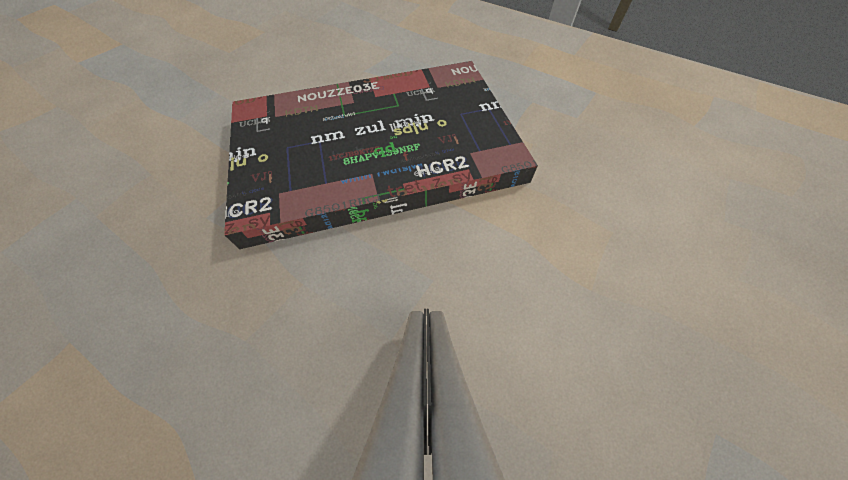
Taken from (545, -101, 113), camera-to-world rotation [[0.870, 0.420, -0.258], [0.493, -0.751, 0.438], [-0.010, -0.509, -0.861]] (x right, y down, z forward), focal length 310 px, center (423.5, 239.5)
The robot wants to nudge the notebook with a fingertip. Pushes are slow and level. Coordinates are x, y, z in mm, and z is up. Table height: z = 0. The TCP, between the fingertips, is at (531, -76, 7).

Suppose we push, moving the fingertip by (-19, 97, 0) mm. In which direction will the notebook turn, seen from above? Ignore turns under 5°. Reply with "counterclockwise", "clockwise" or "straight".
counterclockwise

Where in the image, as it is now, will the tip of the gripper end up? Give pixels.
(489, 135)

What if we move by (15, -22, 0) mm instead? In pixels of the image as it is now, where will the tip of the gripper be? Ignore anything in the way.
(434, 414)

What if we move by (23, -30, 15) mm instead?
(447, 466)
